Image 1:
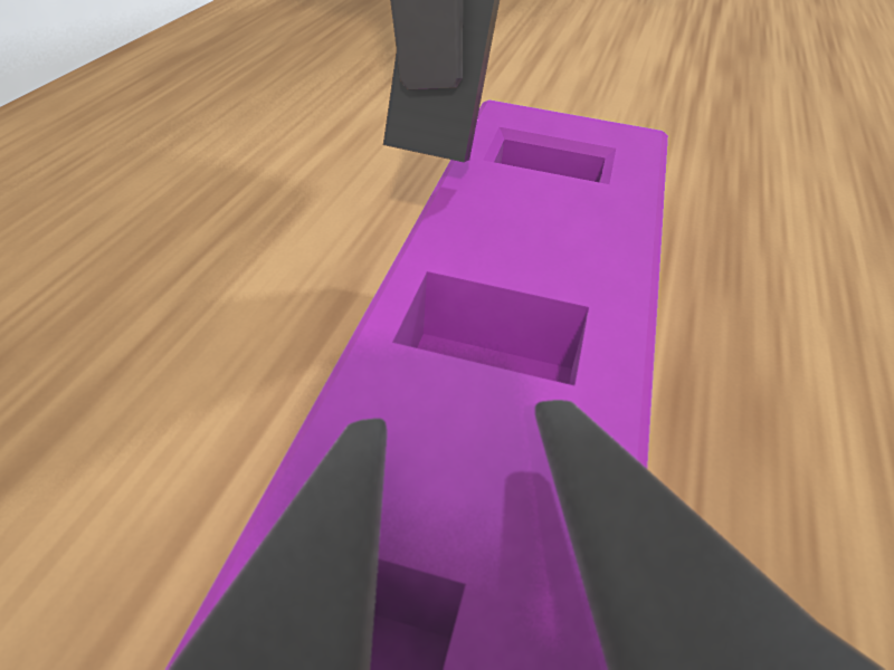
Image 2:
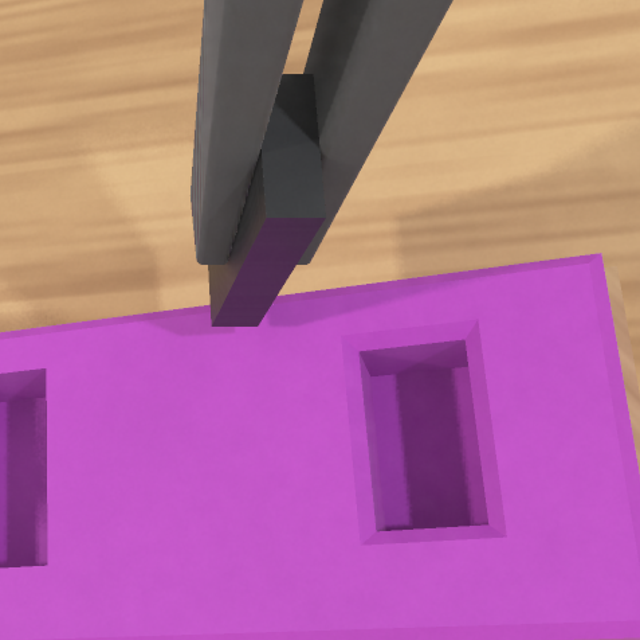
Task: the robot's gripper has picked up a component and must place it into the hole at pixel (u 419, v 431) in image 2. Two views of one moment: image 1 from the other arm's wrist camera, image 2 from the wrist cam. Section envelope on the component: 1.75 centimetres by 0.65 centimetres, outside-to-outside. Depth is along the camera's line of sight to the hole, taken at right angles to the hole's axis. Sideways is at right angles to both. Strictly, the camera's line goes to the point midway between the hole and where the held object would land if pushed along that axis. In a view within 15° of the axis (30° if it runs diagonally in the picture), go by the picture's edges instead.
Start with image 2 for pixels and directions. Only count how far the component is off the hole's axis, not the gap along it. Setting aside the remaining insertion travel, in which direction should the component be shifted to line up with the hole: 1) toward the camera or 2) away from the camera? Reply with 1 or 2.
1

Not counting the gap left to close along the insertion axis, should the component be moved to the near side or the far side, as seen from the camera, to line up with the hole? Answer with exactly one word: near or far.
near

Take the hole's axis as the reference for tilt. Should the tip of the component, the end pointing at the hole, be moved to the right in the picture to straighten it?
Yes

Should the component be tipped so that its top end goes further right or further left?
left

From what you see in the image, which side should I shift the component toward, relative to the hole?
The right

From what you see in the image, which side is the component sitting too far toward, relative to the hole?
The left

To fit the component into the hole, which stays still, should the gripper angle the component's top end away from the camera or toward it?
Angle the top end 10 degrees away from the camera.

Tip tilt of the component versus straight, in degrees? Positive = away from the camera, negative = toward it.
+10°
